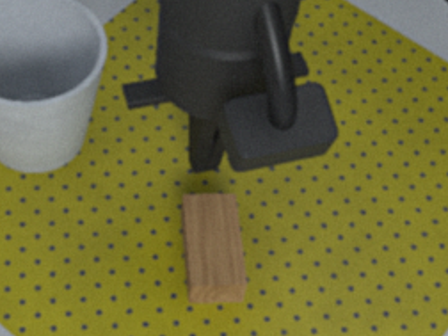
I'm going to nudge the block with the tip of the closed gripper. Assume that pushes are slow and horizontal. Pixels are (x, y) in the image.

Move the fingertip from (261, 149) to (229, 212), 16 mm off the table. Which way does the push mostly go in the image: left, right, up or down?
down

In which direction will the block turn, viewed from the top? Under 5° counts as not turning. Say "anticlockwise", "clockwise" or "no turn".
no turn
